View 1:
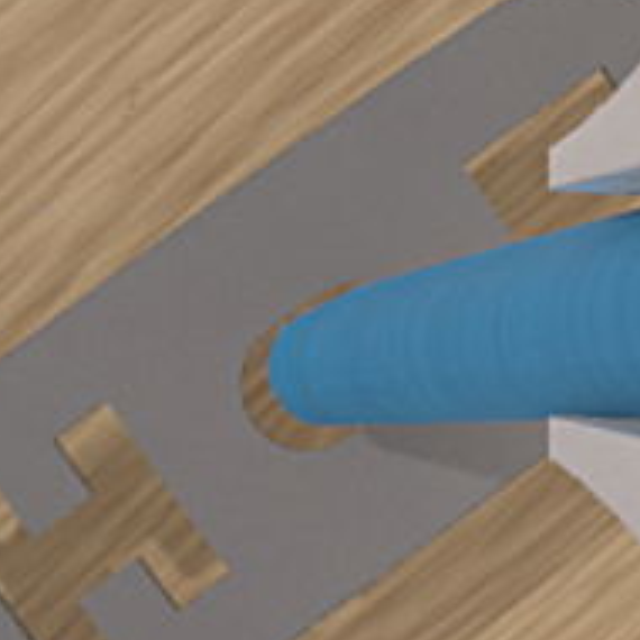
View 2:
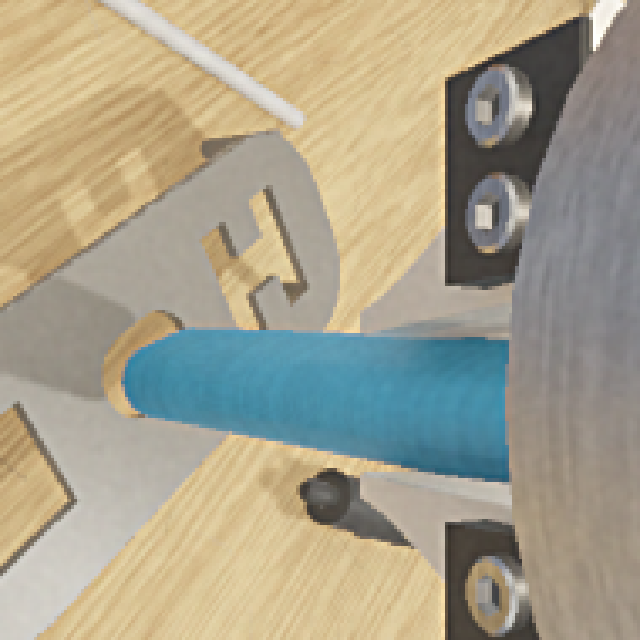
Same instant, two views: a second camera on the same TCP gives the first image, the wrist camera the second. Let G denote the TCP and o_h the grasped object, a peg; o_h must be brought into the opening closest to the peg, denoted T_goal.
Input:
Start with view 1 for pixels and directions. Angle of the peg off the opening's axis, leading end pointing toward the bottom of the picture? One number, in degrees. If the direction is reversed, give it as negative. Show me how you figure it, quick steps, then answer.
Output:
Leading end at (350, 354)
50 mm back along its center line: (523, 326)
If it were straight, that would be at (341, 353)
The difference has a component of 27.8 px toward the top of the picture
At about 11.57 px/mm, that's 27.8 / 11.57 = 2.4 mm
Its back end leans asin(2.4 / 50) = 3° that way, so its leading end points toward the bottom of the picture
Answer: +3

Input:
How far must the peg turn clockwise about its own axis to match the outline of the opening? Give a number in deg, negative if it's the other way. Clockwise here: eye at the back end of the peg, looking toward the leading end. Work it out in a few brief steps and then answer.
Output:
Across its leading end, its midline runs from (328, 307) to (372, 400)
Matched to the opening, that would run from (320, 311) to (379, 396)
So it's rolled about 10° clockwise
Answer: -10

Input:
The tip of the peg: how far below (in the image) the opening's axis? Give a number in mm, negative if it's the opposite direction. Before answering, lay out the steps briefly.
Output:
Leading end at (350, 354), opening at (332, 366)
Gap along the axis ≈ 8.7 mm
Pushed straight in, it lands at (351, 354)
Its miss has a component of 12.5 px toward the top of the picture
Scale that way ≈ 8.18 px/mm
Offset = 12.5 / 8.18 = 1.5 mm
Answer: -1.5

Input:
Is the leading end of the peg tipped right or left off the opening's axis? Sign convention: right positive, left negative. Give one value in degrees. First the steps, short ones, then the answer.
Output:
Leading end at (350, 354)
50 mm back along its center line: (523, 326)
If it were straight, that would be at (341, 353)
The difference has a component of 183.5 px right
At about 11.54 px/mm, that's 183.5 / 11.54 = 15.9 mm
Its back end leans asin(15.9 / 50) = 19° that way, so its leading end points left
Answer: -19

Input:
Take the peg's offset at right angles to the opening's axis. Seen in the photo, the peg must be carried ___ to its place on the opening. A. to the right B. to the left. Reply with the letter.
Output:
B

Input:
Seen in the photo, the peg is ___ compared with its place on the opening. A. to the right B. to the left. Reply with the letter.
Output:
A

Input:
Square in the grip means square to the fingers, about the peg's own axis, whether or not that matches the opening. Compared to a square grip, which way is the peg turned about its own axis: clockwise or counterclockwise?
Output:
Counterclockwise
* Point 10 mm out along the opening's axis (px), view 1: (329, 367)
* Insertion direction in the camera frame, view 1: [-0.15, 0.03, 0.99]
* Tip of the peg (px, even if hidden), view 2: (173, 371)
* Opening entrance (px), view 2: (149, 363)
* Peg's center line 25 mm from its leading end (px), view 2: (243, 379)
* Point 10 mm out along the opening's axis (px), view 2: (188, 364)
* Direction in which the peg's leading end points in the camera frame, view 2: [-0.64, -0.08, 0.76]
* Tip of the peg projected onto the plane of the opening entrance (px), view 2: (139, 371)

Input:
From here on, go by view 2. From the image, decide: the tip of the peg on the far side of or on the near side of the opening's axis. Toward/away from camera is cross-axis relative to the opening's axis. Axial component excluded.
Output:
Near side

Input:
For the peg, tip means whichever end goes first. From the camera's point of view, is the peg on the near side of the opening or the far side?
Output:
The near side.
